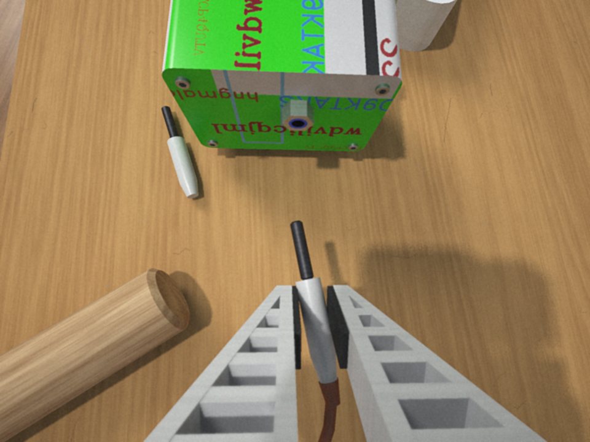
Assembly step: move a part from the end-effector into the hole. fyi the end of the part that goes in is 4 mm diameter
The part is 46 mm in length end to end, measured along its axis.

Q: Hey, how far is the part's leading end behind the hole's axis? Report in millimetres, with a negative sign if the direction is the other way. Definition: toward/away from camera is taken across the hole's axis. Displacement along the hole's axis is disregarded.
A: -0.1

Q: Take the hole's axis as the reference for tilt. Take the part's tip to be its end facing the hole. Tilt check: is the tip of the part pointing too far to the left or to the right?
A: left

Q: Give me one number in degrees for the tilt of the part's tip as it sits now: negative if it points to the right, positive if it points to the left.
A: +12°

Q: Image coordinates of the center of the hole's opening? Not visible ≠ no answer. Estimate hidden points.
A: [298, 123]

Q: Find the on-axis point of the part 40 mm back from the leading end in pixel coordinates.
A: [323, 358]

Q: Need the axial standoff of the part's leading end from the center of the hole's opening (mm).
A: 33.8 mm

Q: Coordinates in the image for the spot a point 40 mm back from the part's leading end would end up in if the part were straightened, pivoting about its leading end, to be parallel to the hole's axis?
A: [295, 360]

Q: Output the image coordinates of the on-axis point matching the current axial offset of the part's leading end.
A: [297, 221]

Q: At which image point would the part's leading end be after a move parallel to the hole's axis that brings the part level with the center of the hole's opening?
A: [296, 123]
